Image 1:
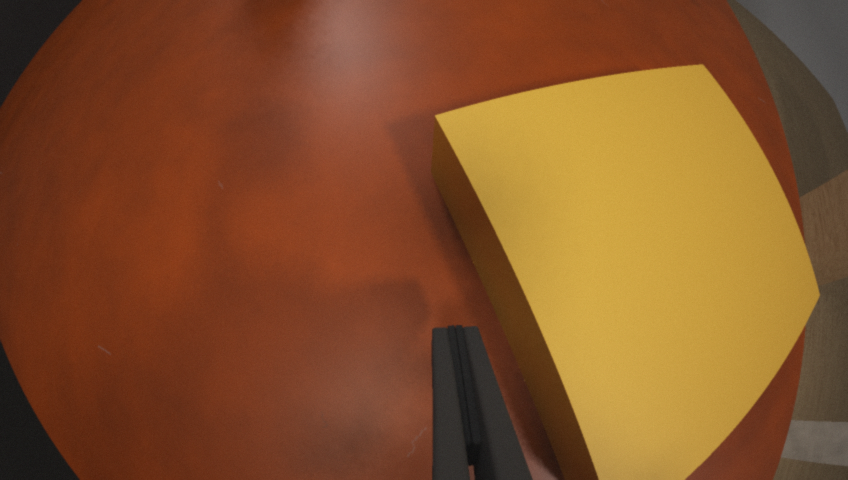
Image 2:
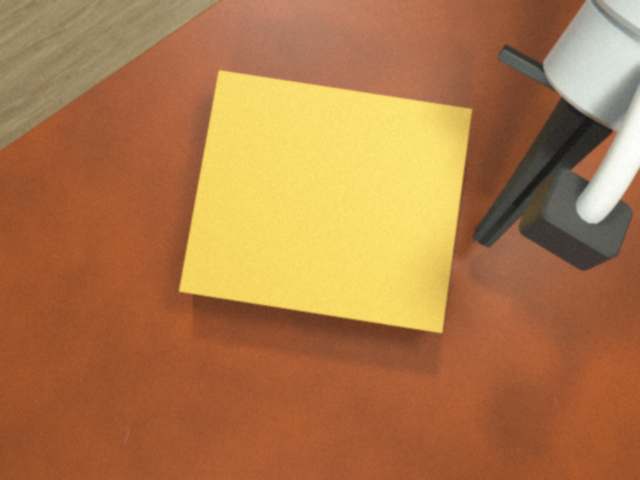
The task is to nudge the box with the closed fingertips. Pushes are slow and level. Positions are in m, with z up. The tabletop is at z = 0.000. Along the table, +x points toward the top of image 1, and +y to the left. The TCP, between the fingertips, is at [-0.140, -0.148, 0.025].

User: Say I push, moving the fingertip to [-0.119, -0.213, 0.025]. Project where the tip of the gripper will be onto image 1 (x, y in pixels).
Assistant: [634, 265]

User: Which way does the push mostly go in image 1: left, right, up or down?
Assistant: right

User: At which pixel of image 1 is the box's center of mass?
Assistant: [683, 241]

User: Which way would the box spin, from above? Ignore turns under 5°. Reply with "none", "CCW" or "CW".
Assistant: none
